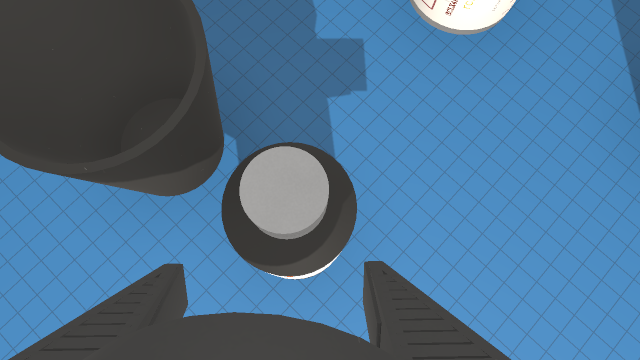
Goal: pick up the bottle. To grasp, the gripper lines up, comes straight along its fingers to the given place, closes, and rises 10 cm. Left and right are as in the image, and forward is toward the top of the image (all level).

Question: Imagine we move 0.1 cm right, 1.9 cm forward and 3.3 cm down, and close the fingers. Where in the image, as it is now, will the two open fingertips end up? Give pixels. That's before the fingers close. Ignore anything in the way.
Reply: (219, 228) and (355, 227)

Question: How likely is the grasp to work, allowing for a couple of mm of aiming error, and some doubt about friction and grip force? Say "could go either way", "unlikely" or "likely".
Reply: could go either way

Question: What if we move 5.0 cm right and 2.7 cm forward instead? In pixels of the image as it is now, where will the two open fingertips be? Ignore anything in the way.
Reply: (370, 186) and (536, 185)

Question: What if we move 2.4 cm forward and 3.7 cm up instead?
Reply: (141, 159) and (381, 157)

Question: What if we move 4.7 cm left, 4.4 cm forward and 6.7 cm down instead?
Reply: (125, 180) and (235, 179)
